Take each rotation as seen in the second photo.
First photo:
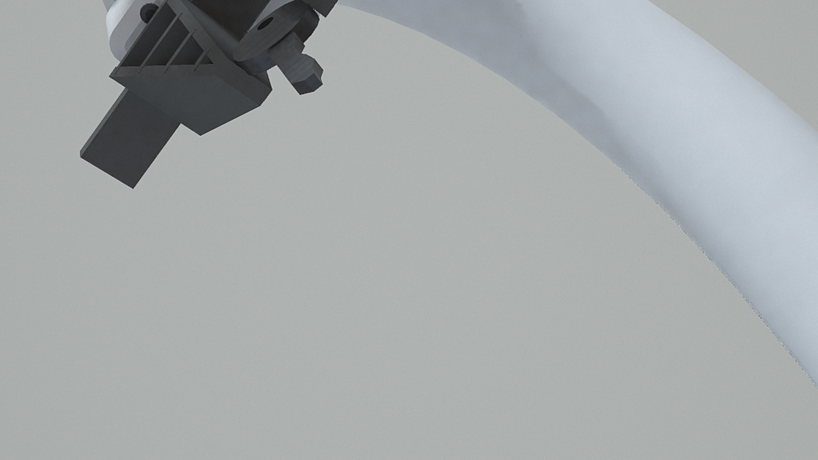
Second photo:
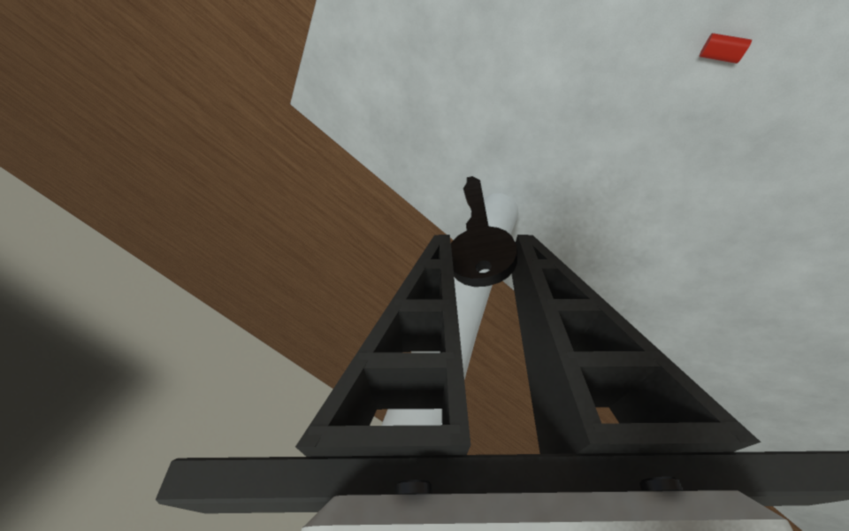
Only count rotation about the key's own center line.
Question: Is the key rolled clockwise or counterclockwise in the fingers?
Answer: counterclockwise

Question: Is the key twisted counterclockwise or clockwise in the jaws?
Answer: counterclockwise

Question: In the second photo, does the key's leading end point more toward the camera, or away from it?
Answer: away
